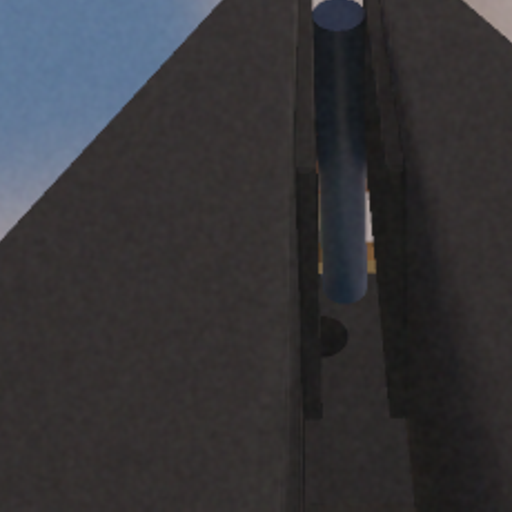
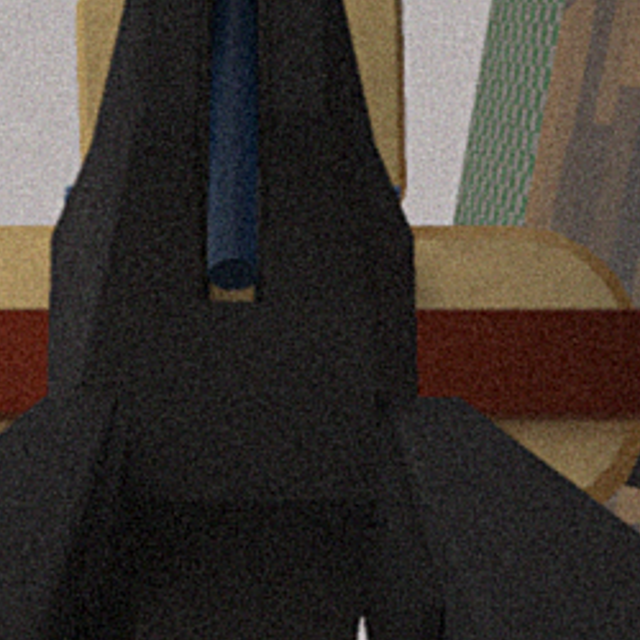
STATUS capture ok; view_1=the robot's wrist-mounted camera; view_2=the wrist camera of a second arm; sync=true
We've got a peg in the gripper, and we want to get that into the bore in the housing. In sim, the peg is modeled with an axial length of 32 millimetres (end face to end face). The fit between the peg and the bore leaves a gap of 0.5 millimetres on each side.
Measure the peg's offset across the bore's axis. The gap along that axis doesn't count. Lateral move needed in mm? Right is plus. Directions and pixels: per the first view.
-2.2 mm
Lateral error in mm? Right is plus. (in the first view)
2.2 mm
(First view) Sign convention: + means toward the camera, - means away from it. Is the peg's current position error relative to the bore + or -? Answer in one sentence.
The error is +.
